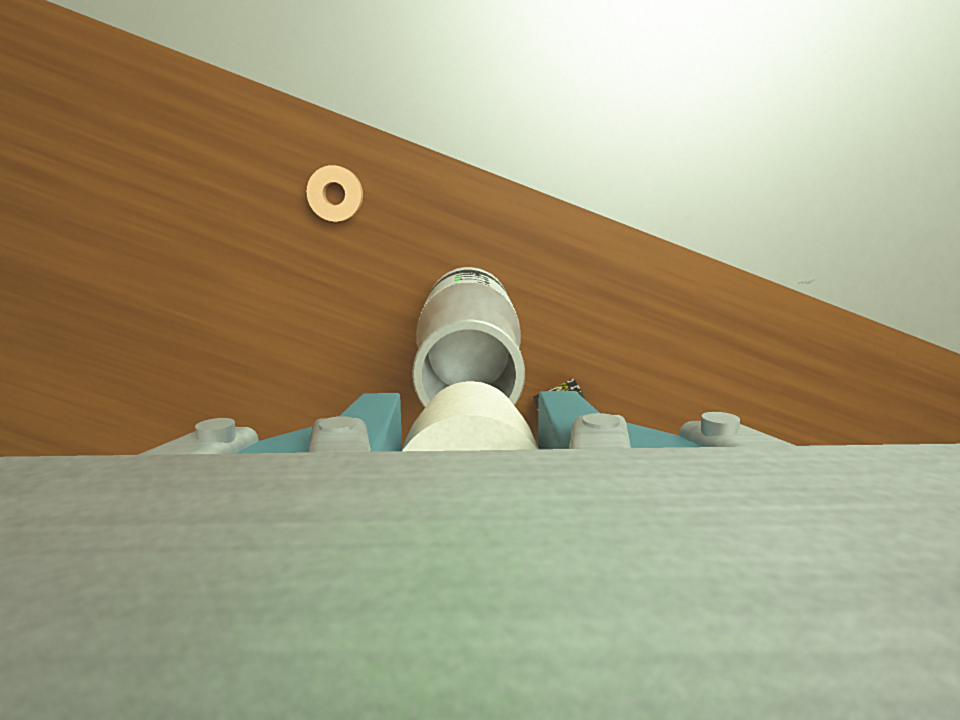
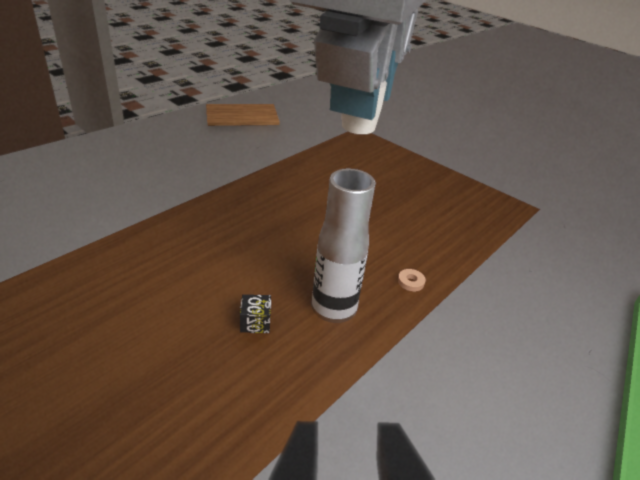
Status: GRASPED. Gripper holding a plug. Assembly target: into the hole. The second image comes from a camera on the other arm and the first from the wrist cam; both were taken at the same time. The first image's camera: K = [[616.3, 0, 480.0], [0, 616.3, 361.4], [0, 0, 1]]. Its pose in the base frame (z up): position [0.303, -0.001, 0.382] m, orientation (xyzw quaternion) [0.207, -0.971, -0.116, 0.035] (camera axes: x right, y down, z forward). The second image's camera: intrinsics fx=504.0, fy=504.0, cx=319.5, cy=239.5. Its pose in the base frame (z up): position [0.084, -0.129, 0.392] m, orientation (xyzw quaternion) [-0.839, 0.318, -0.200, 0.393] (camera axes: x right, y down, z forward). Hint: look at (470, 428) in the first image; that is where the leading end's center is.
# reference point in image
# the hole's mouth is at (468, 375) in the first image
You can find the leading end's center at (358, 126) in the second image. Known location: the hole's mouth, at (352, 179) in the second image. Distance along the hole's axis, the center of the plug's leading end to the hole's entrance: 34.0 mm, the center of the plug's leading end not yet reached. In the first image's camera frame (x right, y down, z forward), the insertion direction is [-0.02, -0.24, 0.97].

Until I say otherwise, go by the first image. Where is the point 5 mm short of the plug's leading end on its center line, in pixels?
(470, 438)

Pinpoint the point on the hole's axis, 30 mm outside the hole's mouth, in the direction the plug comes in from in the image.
(469, 416)

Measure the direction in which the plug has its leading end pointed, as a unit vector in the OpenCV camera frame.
[-0.02, -0.25, 0.97]

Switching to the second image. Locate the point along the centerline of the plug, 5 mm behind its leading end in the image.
(359, 118)

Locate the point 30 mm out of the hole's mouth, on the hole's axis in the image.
(359, 133)

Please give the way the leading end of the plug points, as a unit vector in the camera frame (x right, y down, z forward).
[-0.08, 0.79, 0.61]

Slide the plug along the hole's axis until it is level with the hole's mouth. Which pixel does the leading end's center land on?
(350, 179)

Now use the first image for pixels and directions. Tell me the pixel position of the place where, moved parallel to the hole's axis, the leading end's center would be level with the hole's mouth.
(469, 379)

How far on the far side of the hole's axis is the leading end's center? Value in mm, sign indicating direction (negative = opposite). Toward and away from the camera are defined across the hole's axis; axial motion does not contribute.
1

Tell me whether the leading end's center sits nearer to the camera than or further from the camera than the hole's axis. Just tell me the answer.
further

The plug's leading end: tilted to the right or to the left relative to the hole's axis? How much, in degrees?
0.2° right

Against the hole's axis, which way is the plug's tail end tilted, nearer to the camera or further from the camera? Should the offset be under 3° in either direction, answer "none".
none
